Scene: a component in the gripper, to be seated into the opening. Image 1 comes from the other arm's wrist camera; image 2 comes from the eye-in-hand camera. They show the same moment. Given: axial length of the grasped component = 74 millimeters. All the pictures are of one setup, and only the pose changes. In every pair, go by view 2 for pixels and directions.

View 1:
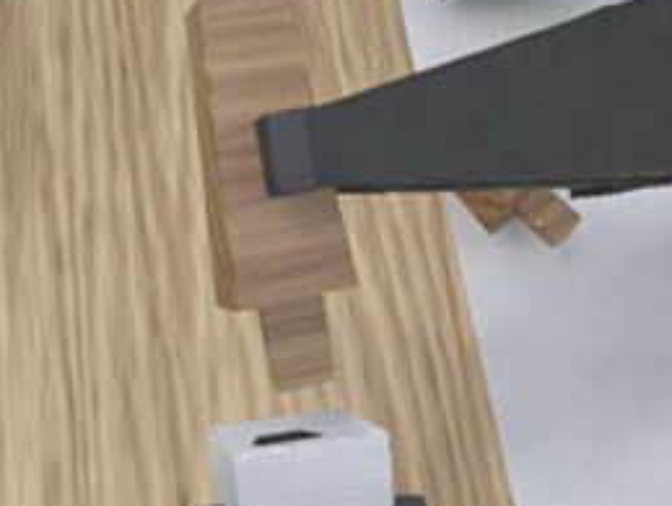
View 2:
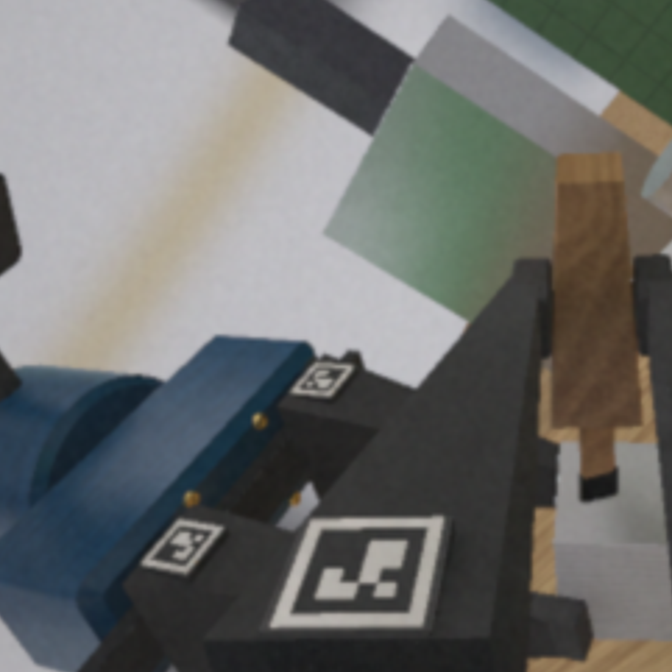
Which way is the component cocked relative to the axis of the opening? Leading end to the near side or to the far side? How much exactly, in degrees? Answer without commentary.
near side, 5°

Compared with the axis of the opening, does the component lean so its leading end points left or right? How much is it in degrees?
right, 1°

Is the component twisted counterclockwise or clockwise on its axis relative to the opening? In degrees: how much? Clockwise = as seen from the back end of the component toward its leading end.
counterclockwise, 2°

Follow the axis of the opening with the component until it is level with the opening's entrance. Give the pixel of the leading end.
[598, 493]

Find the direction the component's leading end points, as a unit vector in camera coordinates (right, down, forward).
[0.05, 0.89, 0.45]

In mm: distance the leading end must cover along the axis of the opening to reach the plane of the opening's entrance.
11 mm

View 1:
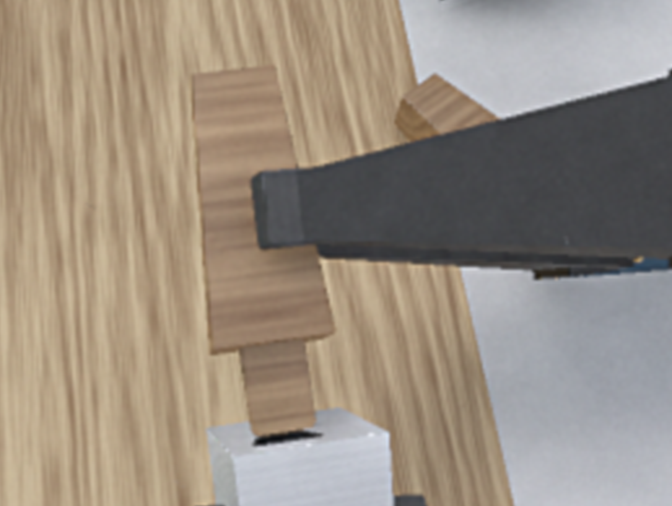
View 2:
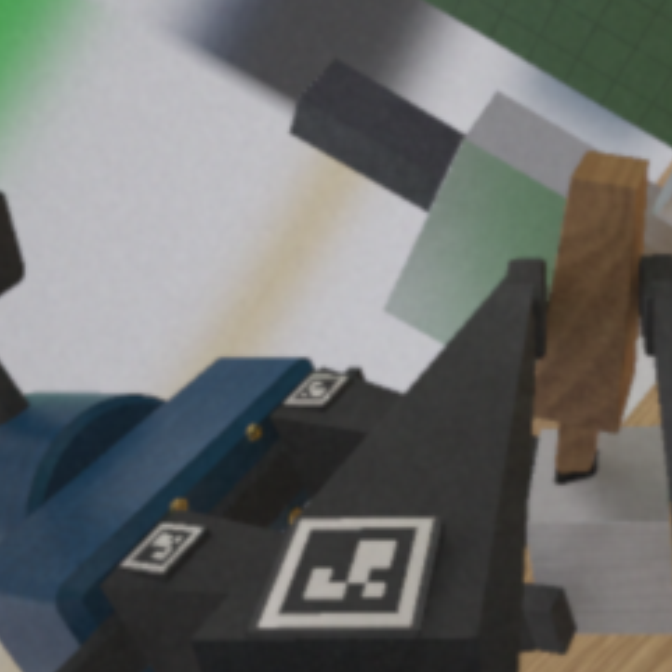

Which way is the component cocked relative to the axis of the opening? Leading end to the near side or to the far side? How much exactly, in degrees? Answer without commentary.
far side, 2°

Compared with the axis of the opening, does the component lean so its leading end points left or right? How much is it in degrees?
left, 11°

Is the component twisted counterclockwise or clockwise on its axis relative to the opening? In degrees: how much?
clockwise, 8°

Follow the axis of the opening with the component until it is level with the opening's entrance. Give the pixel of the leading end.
[577, 462]

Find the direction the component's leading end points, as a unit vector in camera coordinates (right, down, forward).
[-0.08, 0.88, 0.47]

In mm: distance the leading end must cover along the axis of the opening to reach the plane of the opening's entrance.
1 mm

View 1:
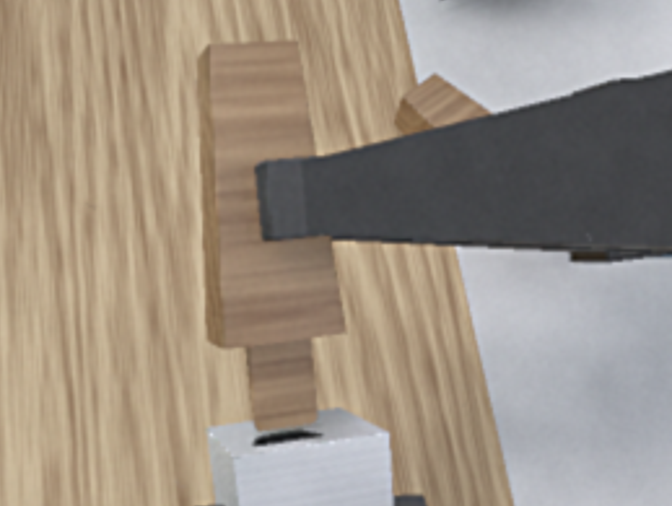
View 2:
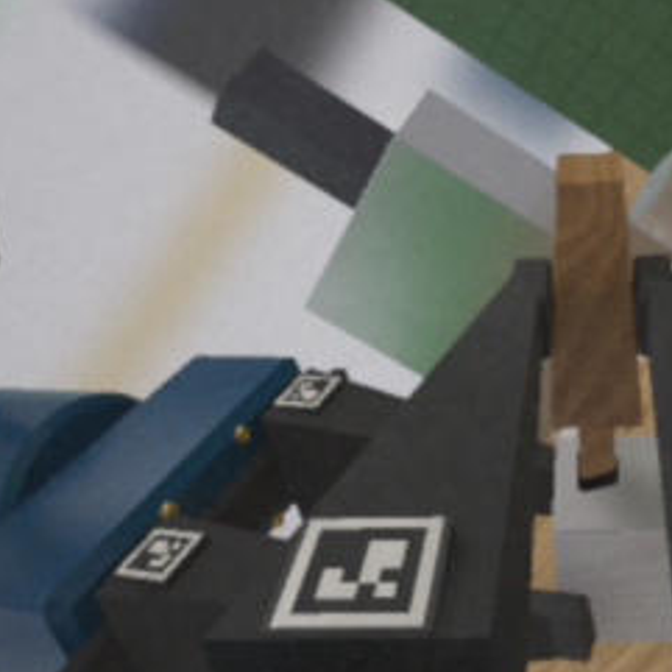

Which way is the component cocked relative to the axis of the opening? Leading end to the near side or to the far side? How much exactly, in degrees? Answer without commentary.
0°

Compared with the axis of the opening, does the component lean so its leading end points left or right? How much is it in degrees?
0°

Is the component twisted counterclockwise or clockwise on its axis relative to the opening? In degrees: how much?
0°

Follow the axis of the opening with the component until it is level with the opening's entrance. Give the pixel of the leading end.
[598, 469]

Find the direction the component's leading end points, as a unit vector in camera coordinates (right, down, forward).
[0.05, 0.89, 0.45]

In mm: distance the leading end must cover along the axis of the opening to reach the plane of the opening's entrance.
3 mm

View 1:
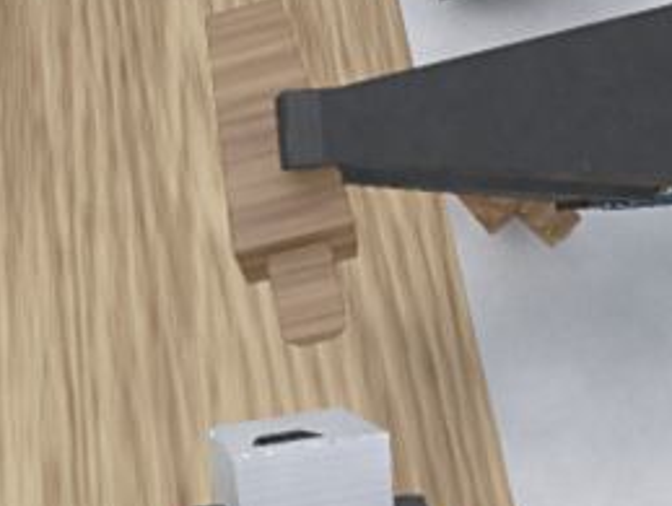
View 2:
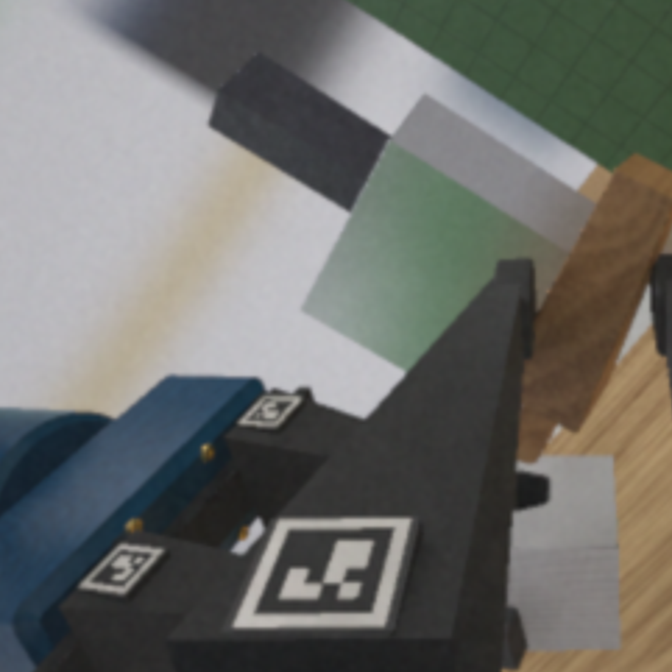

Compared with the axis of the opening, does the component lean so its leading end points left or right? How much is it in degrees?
left, 24°

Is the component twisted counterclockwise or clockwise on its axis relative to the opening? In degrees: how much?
clockwise, 18°

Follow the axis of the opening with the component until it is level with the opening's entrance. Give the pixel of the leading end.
[529, 515]

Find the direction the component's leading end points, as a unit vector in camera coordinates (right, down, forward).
[-0.37, 0.83, 0.42]

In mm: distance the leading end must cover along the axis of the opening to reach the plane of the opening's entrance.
21 mm
